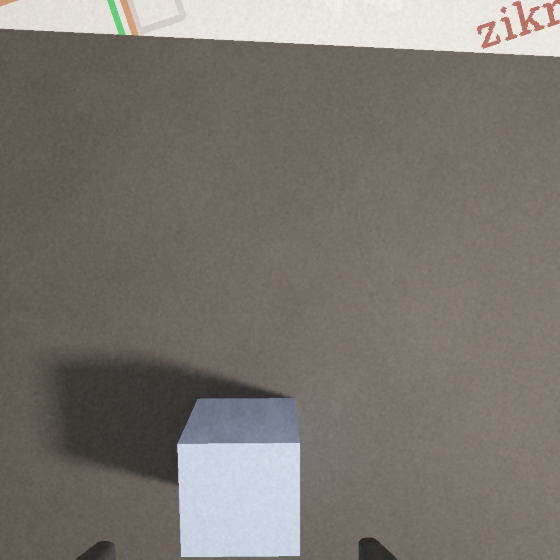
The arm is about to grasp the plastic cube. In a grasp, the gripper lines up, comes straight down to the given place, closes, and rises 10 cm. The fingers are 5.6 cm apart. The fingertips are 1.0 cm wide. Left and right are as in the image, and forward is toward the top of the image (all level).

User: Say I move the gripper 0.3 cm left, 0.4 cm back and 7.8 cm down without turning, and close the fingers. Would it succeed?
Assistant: Yes.
